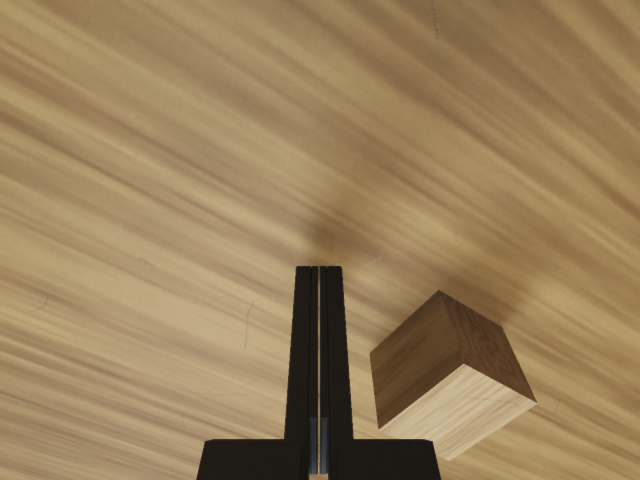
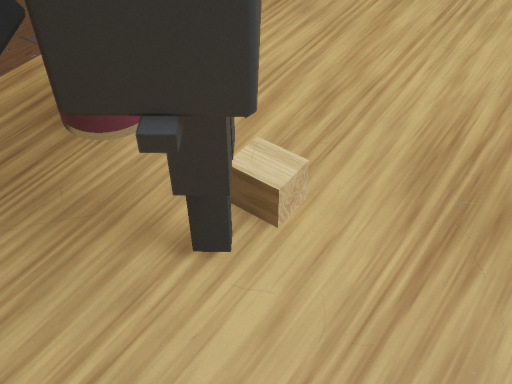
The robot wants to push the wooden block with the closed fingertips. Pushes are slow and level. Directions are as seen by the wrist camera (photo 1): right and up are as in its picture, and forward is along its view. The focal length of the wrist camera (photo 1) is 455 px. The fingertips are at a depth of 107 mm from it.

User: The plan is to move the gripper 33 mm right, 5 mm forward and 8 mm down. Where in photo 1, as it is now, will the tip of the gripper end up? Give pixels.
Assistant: (451, 321)

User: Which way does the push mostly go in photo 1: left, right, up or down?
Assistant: right

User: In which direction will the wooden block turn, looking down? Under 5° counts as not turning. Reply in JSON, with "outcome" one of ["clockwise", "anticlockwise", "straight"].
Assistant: {"outcome": "clockwise"}

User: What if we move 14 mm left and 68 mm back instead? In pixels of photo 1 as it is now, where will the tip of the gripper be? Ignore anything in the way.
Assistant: (152, 383)

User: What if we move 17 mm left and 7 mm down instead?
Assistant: (247, 323)

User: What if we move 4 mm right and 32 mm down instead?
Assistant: (336, 427)

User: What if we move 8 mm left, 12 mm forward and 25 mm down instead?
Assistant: (287, 383)
